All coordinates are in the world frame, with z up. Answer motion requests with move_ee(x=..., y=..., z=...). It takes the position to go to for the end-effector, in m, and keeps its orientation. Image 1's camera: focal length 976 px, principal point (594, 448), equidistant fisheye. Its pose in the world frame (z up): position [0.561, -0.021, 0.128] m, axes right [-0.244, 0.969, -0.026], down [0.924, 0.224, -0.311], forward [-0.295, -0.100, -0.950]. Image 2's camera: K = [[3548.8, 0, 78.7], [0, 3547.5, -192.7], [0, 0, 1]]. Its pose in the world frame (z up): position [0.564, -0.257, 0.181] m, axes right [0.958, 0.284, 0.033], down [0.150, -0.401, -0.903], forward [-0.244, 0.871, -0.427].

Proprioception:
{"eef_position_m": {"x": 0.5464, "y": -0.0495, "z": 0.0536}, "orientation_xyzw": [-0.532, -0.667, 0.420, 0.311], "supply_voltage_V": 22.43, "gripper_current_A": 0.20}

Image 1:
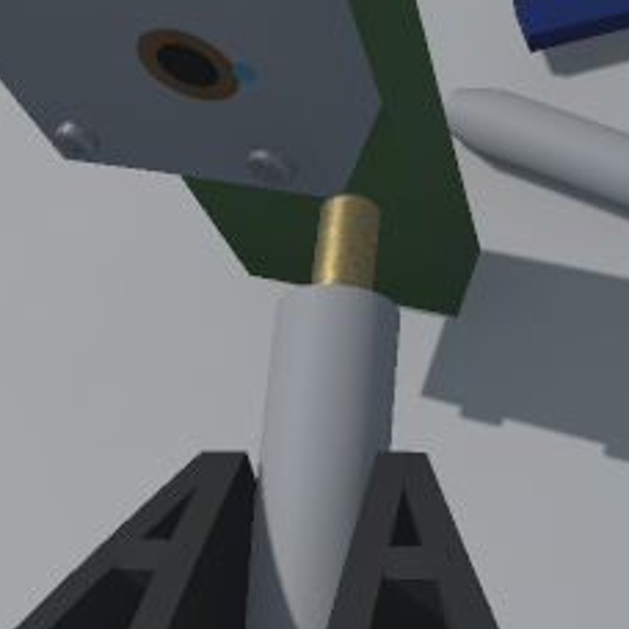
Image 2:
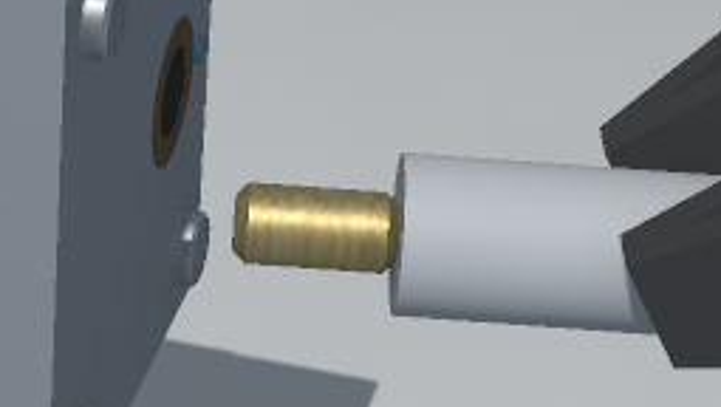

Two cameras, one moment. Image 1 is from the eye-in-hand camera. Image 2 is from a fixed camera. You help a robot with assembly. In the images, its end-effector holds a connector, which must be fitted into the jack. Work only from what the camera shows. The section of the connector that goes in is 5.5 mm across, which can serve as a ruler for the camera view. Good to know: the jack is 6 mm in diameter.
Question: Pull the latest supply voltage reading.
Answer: 22.43 V
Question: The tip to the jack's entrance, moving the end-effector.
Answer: move_ee(x=0.5446, y=-0.0615, z=0.0699)
